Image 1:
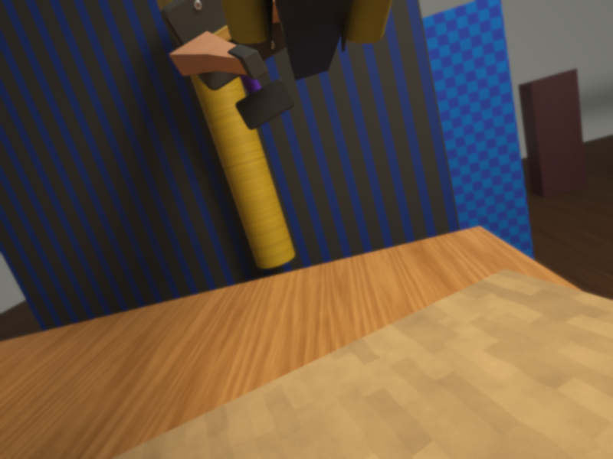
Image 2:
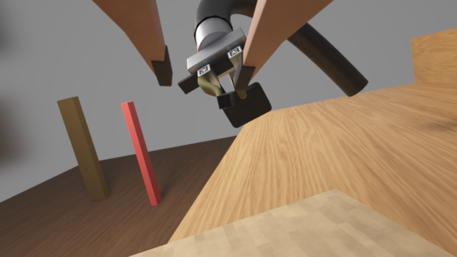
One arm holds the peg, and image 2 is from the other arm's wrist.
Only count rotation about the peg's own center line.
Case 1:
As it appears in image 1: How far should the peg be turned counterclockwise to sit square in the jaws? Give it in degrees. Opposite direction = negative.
-16
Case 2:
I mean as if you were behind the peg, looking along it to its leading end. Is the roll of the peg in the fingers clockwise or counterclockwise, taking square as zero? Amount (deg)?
counterclockwise, 16 deg
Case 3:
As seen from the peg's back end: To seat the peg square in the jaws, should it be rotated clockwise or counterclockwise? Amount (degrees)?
clockwise, 16 deg
